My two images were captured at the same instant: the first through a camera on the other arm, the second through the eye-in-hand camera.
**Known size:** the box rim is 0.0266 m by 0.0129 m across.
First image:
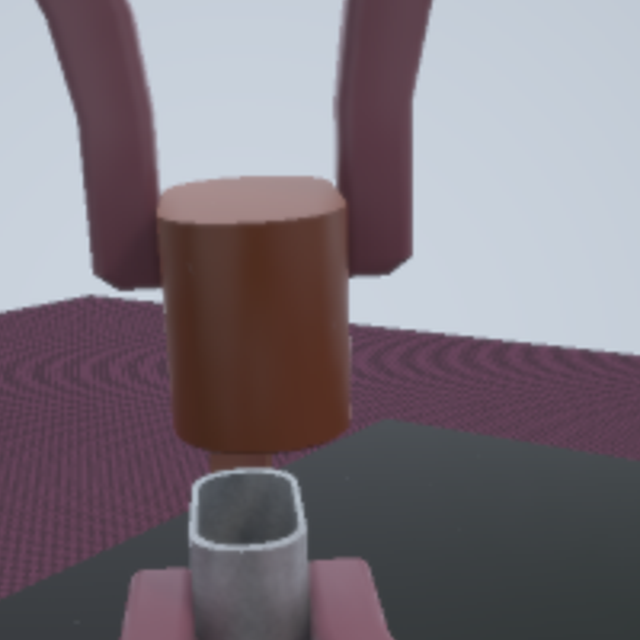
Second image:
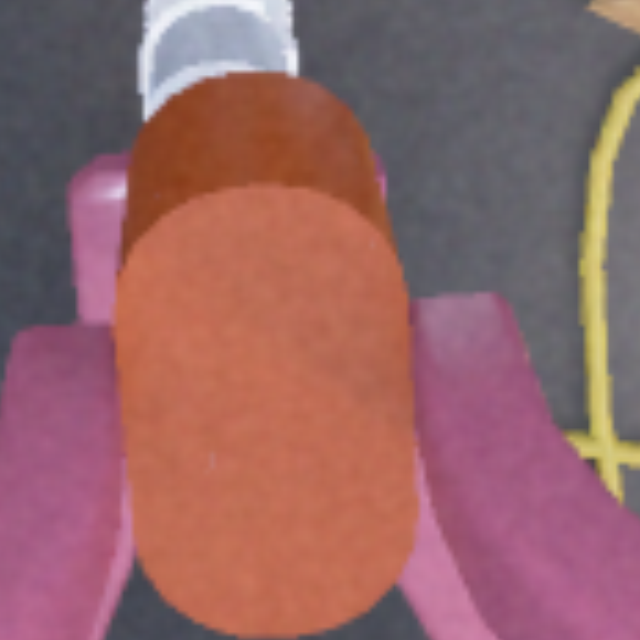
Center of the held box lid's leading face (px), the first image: (259, 400)
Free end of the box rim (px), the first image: (246, 505)
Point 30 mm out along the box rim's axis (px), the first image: (231, 247)
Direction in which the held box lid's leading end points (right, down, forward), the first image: [0.06, 0.95, 0.32]
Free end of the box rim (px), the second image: (227, 216)
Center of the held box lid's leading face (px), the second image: (257, 270)
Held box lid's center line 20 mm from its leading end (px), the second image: (267, 396)
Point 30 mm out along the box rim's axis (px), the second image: (231, 358)
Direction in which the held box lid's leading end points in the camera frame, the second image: [-0.03, -0.26, 0.96]
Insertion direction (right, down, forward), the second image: [-0.03, -0.19, 0.98]
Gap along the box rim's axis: 13 mm
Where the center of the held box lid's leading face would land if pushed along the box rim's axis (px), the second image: (253, 217)
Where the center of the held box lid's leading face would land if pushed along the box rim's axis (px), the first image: (265, 505)
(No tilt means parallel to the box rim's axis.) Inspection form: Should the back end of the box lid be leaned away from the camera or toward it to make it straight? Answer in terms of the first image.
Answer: The back end should be leaned 4° away from the camera.
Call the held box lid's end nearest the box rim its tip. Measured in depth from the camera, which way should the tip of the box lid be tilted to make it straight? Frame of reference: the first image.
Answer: Toward the camera
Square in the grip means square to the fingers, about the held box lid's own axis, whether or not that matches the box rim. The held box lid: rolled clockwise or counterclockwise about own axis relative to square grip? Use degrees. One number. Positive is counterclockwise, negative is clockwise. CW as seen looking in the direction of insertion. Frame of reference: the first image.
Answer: 0
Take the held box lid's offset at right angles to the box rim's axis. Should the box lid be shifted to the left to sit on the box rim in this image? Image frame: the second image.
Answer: Yes
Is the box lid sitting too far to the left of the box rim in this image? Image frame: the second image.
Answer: No
